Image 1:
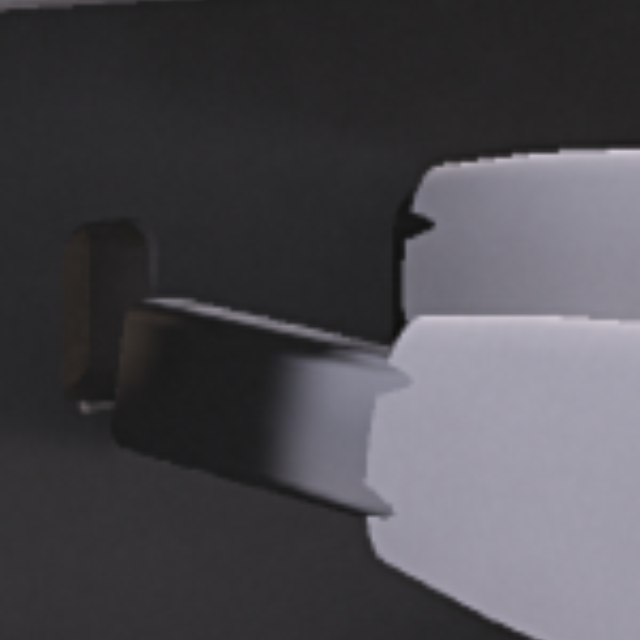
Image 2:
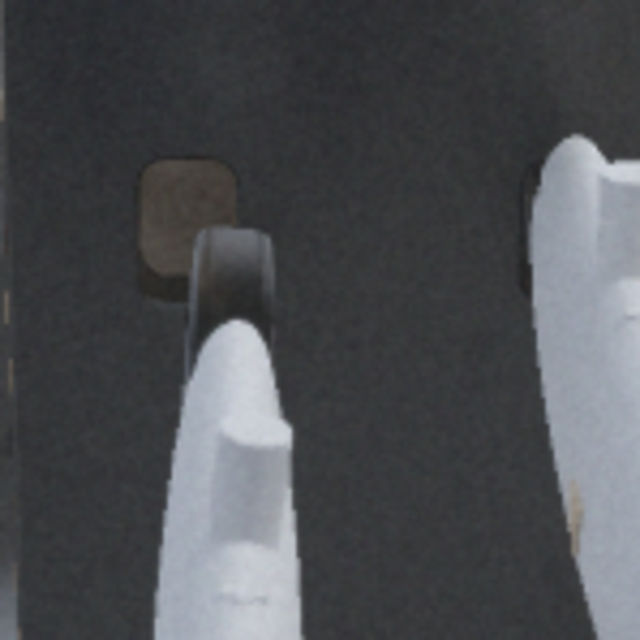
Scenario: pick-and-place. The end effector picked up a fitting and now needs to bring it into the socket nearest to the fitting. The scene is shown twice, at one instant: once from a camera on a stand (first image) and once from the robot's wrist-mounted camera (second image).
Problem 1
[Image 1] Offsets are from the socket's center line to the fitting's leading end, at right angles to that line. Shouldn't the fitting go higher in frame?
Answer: Yes
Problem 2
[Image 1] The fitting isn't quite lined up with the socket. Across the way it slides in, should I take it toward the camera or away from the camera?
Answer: toward
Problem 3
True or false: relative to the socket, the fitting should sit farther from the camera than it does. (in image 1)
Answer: False
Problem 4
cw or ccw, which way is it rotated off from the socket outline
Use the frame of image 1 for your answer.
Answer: cw
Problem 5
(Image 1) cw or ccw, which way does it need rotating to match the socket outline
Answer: ccw
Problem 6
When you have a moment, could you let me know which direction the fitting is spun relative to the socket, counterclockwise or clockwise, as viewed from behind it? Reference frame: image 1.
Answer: Clockwise
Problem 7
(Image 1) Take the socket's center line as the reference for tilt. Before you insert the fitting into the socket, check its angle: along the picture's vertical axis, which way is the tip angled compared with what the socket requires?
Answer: Up
